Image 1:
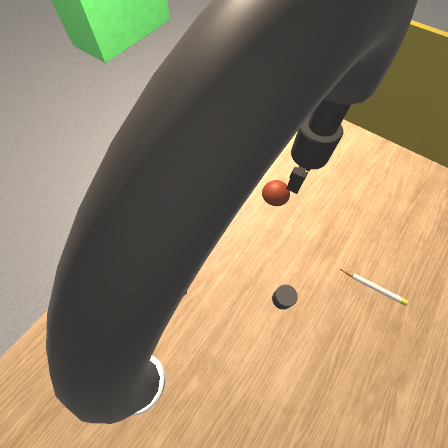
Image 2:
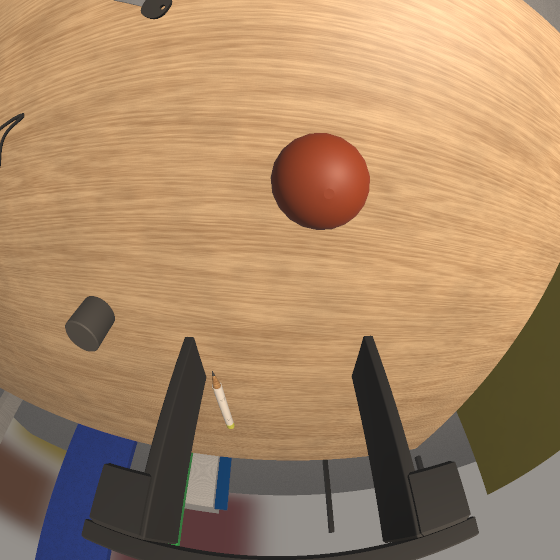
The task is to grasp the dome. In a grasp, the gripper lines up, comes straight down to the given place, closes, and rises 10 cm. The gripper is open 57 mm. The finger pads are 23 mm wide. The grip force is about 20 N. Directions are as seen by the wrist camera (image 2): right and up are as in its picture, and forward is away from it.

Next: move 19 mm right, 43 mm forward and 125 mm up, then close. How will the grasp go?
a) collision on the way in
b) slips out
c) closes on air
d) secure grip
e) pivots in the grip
c

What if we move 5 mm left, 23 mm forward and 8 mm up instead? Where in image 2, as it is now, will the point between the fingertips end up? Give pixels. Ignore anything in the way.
(268, 326)

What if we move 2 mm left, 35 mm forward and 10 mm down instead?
(275, 357)

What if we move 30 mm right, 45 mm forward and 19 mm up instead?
(336, 298)

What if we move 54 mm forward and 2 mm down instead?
(279, 334)
